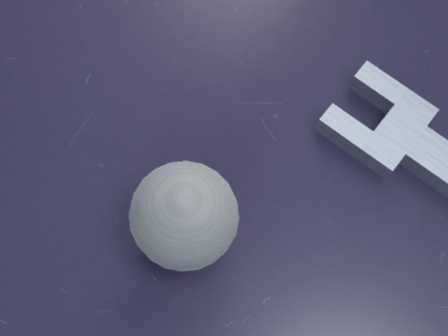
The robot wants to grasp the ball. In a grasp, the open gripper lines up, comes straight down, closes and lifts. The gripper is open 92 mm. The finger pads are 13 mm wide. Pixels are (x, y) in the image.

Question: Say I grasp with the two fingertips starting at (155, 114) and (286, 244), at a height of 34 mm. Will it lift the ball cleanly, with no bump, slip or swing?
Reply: No.
